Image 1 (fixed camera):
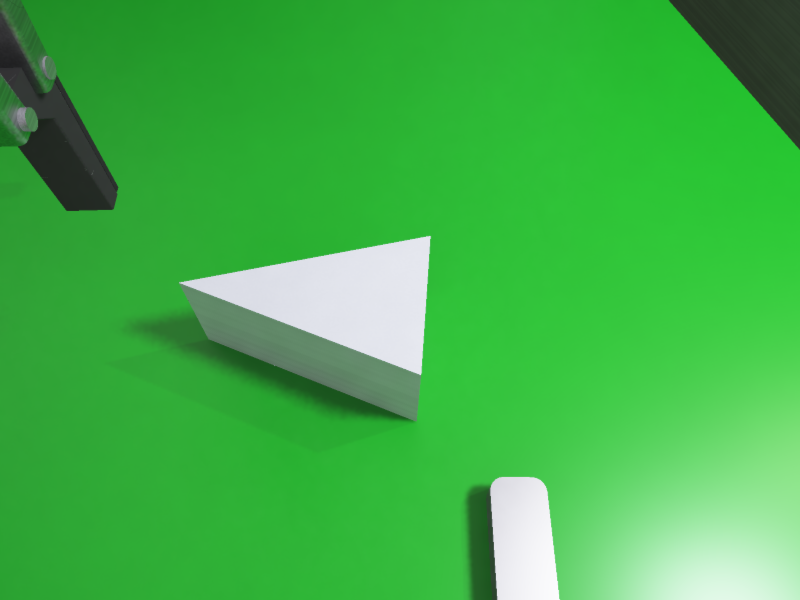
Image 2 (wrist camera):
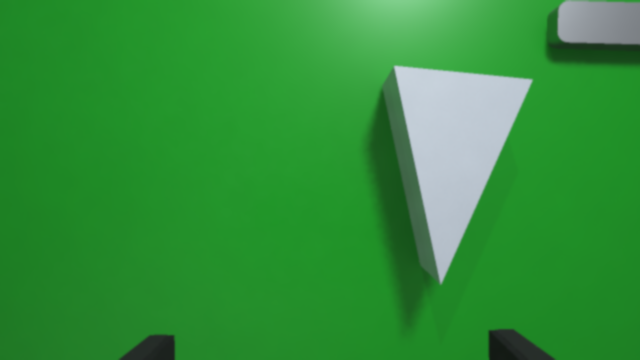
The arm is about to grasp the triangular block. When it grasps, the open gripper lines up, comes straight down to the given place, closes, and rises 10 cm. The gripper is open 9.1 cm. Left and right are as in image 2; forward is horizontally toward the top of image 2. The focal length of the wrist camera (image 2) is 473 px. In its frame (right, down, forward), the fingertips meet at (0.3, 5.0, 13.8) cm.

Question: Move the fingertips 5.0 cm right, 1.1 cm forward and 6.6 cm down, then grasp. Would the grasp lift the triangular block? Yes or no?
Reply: Yes

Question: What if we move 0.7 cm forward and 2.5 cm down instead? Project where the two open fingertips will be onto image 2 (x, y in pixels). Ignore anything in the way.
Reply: (198, 307) and (463, 302)

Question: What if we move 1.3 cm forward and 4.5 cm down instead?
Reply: (214, 276) and (449, 272)

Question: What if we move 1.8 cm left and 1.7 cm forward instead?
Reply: (115, 297) and (427, 291)

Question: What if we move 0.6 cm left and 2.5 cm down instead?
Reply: (181, 327) and (445, 323)
